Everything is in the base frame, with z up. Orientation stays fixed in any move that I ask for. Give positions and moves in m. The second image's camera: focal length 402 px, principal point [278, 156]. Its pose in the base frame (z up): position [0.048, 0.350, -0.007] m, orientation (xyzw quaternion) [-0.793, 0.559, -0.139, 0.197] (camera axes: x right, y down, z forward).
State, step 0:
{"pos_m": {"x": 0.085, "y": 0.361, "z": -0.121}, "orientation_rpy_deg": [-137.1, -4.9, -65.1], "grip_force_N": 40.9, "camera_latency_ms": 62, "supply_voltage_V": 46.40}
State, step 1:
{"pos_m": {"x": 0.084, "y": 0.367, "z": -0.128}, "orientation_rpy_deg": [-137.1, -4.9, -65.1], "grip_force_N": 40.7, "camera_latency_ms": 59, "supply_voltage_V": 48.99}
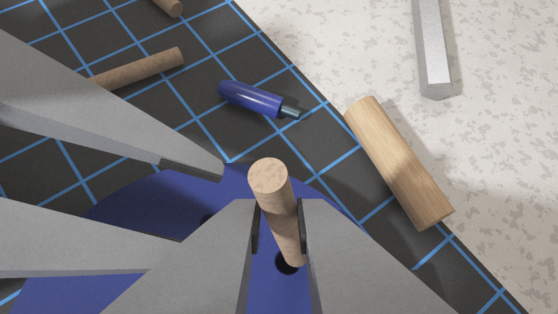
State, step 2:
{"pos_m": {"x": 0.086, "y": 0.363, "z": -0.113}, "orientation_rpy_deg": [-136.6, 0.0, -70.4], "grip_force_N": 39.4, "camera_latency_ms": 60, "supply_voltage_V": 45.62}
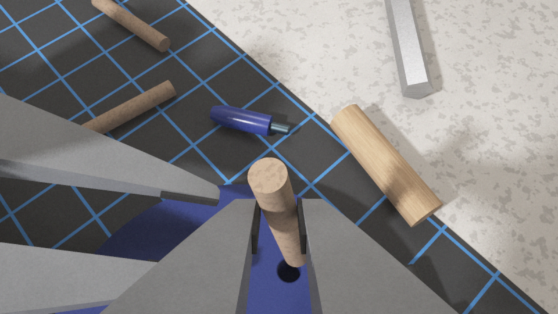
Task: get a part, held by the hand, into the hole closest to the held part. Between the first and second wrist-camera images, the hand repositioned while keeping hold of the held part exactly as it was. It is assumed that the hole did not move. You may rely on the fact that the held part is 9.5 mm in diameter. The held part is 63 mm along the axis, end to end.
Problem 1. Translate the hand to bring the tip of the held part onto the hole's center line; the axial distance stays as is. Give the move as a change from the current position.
{"x": -0.002, "y": 0.002, "z": 0.000}

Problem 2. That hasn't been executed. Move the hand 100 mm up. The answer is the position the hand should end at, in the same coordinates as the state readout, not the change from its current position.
{"x": 0.086, "y": 0.363, "z": -0.013}
